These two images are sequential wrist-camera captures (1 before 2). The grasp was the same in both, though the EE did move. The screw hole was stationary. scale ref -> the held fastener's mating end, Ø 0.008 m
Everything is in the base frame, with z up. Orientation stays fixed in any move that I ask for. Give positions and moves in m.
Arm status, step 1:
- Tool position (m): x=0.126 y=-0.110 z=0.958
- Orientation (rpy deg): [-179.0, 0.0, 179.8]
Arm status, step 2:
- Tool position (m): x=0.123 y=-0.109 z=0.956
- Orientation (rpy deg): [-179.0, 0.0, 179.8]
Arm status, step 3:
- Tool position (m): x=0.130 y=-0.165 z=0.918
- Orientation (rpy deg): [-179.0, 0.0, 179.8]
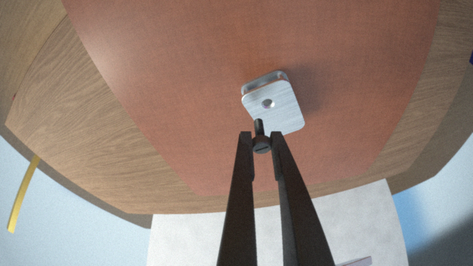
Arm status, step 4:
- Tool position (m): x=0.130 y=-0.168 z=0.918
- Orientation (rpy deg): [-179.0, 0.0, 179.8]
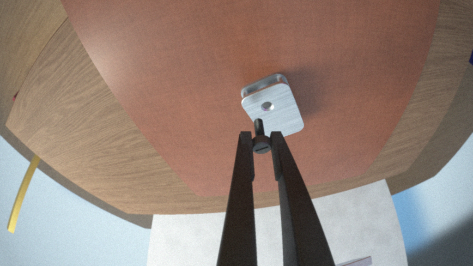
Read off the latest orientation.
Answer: [-179.0, 0.0, 179.8]
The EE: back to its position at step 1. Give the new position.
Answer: x=0.126 y=-0.110 z=0.958
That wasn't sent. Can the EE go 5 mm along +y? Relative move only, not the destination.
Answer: x=0.000 y=0.005 z=0.000
